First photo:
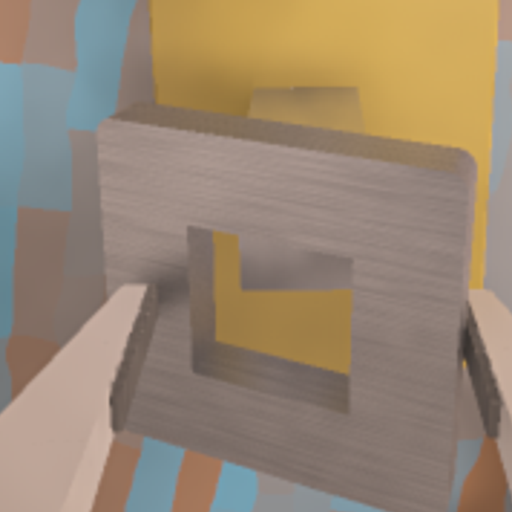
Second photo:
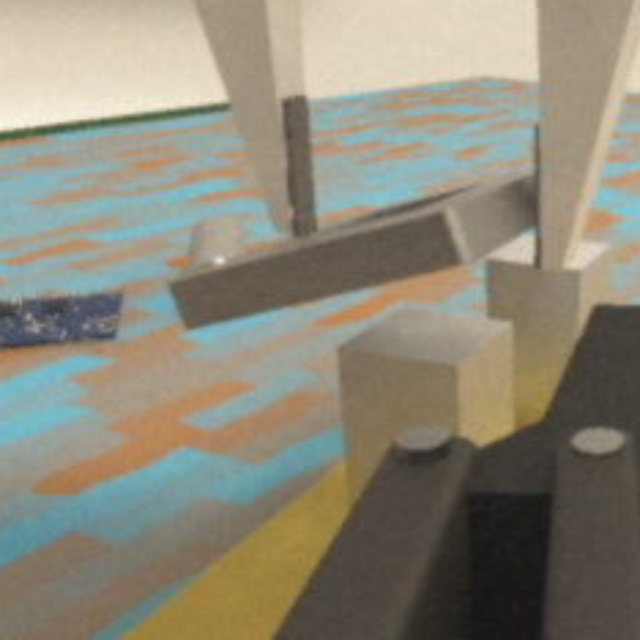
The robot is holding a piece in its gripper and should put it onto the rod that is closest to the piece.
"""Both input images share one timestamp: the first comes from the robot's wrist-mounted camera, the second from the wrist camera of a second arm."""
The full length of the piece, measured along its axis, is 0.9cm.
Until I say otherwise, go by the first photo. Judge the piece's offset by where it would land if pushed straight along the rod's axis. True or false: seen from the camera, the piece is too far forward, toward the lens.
False
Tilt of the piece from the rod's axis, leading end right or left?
right
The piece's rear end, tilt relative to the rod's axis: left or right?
left
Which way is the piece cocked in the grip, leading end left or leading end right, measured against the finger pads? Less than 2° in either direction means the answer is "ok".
right
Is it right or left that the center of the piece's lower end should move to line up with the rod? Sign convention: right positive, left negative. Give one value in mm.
2.8
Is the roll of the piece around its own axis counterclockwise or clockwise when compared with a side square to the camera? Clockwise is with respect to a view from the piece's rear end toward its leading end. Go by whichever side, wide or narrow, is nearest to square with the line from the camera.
counterclockwise
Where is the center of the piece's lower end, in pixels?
[287, 288]
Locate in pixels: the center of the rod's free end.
[305, 231]
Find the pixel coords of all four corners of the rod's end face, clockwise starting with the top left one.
[236, 170], [372, 169], [370, 289], [240, 290]
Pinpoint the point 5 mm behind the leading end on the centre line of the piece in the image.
[277, 305]
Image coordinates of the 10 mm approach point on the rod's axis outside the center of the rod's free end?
[304, 259]
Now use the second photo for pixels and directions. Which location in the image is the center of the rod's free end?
[428, 334]
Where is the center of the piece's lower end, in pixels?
[409, 255]
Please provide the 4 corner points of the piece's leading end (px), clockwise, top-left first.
[178, 333], [368, 249], [600, 191], [468, 264]
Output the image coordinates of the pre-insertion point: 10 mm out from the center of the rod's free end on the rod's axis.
[427, 287]
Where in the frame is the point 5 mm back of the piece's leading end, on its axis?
[400, 231]
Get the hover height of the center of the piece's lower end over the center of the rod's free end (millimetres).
16.8
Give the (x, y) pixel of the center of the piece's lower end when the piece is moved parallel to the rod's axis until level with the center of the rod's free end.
[412, 334]
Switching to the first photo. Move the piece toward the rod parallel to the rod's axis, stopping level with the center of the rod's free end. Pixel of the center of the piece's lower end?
[290, 238]
